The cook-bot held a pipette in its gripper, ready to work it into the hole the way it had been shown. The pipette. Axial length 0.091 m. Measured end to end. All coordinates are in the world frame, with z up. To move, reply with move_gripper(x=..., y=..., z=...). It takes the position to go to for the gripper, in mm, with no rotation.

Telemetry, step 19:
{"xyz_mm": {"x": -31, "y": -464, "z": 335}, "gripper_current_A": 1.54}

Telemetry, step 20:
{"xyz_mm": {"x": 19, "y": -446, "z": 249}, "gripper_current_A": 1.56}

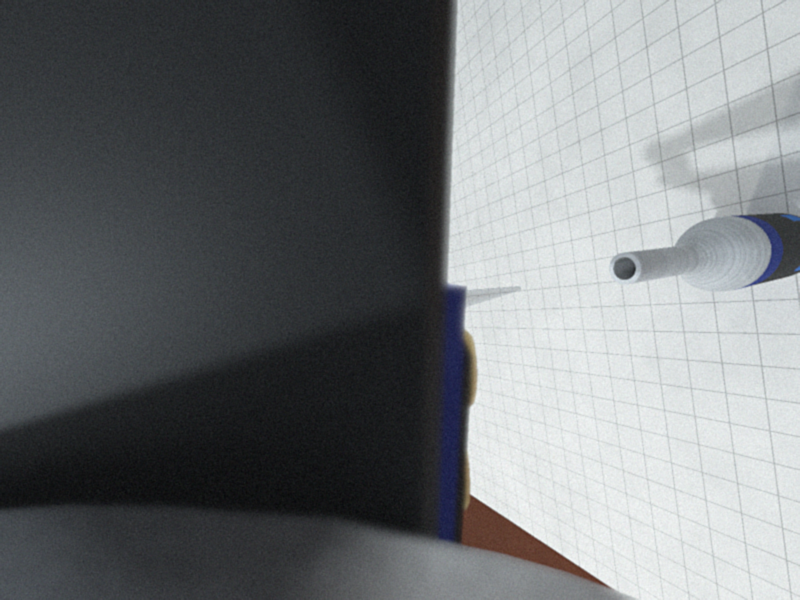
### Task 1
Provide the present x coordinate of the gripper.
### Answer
19 mm

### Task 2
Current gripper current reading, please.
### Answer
1.56 A

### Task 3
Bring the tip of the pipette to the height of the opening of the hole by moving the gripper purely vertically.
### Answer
move_gripper(x=19, y=-446, z=194)

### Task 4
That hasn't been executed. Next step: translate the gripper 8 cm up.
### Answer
move_gripper(x=19, y=-446, z=329)
